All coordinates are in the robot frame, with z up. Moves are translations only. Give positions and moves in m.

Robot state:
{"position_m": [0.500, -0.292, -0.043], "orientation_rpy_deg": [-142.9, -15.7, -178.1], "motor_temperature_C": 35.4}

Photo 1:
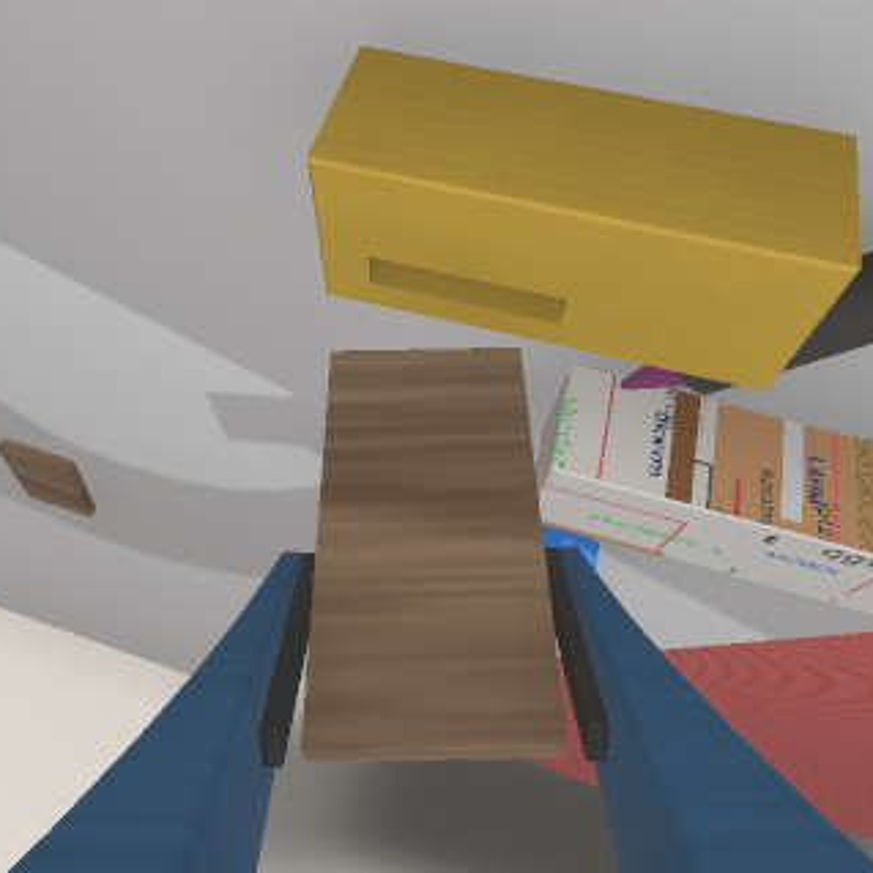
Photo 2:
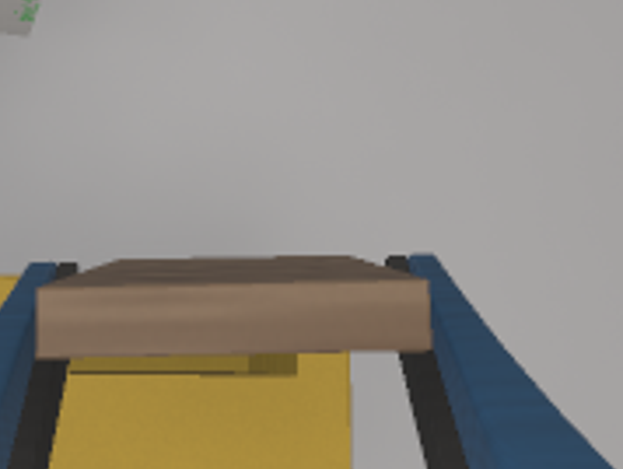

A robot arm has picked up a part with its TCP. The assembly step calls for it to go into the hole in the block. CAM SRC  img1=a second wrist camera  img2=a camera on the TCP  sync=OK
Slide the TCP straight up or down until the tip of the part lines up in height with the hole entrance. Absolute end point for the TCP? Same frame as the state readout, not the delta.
[0.500, -0.292, -0.051]
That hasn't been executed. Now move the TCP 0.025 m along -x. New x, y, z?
[0.475, -0.292, -0.043]
